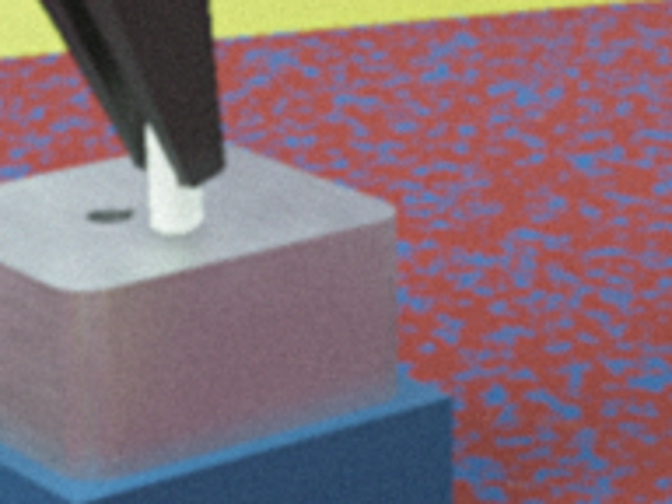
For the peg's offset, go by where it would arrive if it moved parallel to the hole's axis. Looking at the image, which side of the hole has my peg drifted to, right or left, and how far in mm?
Right, 12 mm
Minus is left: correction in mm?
-12 mm
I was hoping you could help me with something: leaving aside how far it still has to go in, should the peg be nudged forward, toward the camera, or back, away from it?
back
